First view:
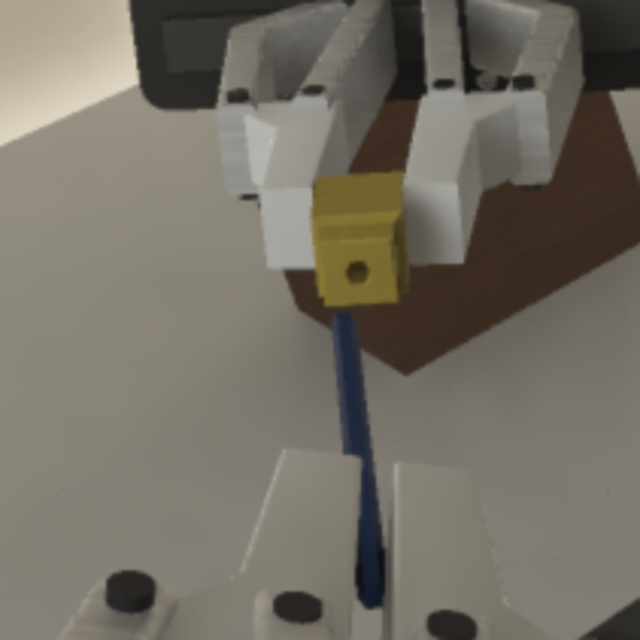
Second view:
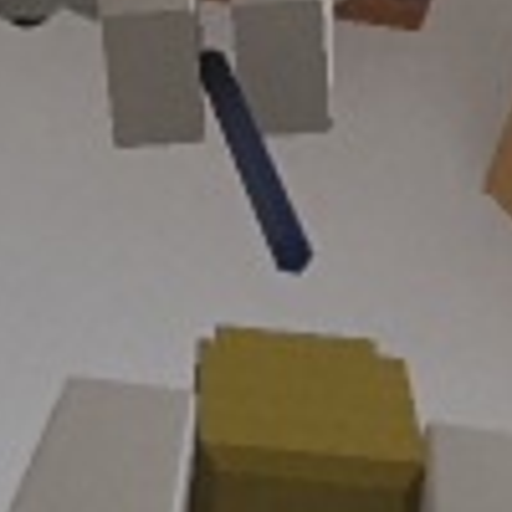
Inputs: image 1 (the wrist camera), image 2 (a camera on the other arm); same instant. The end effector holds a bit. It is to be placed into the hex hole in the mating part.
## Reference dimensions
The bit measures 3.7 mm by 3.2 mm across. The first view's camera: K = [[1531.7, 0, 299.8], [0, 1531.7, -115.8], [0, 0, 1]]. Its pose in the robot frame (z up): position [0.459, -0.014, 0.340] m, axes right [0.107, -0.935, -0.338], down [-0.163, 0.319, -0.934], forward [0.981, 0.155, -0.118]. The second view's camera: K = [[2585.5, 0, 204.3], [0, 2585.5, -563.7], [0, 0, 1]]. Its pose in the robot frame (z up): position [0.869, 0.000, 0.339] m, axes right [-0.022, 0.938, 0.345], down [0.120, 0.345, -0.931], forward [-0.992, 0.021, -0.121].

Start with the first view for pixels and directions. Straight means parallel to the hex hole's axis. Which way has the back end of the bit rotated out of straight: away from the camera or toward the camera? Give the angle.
Away from the camera, 2°
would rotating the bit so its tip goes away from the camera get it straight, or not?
yes
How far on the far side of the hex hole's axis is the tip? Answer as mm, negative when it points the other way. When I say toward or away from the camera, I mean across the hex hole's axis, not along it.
-2.9
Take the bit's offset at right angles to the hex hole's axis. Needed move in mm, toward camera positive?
-2.9 mm
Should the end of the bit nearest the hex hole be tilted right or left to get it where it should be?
right
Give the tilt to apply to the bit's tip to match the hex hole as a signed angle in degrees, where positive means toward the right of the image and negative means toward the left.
+6°
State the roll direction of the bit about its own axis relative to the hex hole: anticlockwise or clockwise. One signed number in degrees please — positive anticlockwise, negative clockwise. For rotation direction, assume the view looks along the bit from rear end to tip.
-1
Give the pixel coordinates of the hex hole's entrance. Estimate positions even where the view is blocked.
[358, 273]
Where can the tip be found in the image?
[343, 321]
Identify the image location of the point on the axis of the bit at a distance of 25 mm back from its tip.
[354, 423]
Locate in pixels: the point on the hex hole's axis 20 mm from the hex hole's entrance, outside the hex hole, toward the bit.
[352, 336]
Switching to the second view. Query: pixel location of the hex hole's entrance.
[287, 402]
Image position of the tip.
[292, 254]
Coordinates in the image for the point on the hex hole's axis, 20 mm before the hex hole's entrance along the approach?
[277, 294]
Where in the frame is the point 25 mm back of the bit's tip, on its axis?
[252, 160]
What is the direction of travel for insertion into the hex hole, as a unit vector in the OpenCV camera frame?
[0.01, 0.07, -1.00]
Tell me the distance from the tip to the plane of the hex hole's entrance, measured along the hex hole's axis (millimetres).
21.0 mm
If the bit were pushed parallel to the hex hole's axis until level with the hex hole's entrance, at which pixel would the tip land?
[305, 363]
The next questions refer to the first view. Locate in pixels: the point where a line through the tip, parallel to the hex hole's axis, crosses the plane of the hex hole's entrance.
[350, 255]
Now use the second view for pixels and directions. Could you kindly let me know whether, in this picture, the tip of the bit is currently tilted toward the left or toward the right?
The tip is tilted toward the right.
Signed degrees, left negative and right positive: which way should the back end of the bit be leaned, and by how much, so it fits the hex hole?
+6°
